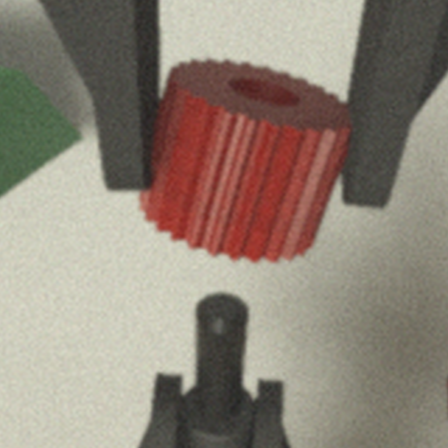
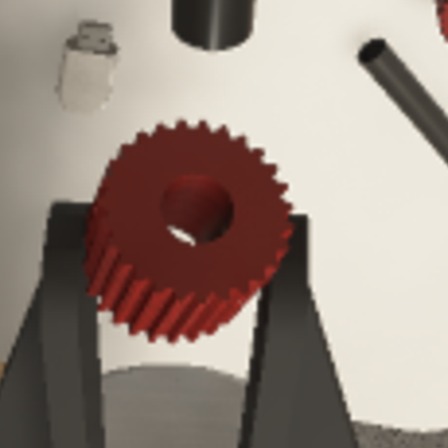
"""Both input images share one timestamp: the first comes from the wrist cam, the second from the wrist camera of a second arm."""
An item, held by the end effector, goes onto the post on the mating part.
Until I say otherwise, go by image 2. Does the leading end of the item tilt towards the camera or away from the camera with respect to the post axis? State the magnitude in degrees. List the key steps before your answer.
Leading end at [197, 208]
10 mm back along its center line: [180, 236]
If it were straight, that would be at [194, 259]
The difference has a component of 18.9 px away from the camera
At about 6.14 px/mm, that's 18.9 / 6.14 = 3.1 mm
Its tail end leans asin(3.1 / 10) = 18° that way, so its leading end points towards the camera
Final answer: 18° towards

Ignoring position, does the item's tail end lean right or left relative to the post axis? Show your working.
Leading end at [197, 208]
10 mm back along its center line: [180, 236]
If it were straight, that would be at [194, 259]
The difference has a component of 15.3 px left
At about 7.95 px/mm, that's 15.3 / 7.95 = 1.9 mm
Its tail end leans asin(1.9 / 10) = 11° that way, so its leading end points right
Final answer: Left

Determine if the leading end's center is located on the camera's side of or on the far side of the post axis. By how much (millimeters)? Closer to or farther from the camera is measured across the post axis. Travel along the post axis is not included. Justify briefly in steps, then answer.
Image 2: leading end at [197, 208], post at [211, 34]
Image 1: leading end at [227, 216], post at [222, 306]
Let g be the gap along the axis, d the offset away from image 2's camera, and s the offset to the right in image 2
s ≈ -0.3 mm
In image 2 it looks 20.9 mm out along the axis: 0.75 g - 0.66 d = 20.9
In image 1 it looks 12.3 mm out along the axis: 0.63 g + 0.77 d + 0.02 s = 12.3
Solving: g = 24.4 mm, d = -4.0 mm
Final answer: 4.0 mm to the camera's side
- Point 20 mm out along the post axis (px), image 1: [226, 218]
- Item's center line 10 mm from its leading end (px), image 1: [246, 152]
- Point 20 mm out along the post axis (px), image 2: [202, 159]
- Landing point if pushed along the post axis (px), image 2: [207, 59]
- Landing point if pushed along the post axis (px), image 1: [222, 325]

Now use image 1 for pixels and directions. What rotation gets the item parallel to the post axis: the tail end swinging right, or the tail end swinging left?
Left

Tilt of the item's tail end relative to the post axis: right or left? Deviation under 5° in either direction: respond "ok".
Right

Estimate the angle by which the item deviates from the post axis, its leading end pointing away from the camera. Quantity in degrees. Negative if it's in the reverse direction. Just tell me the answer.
-18

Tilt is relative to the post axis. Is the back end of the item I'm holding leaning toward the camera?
No.
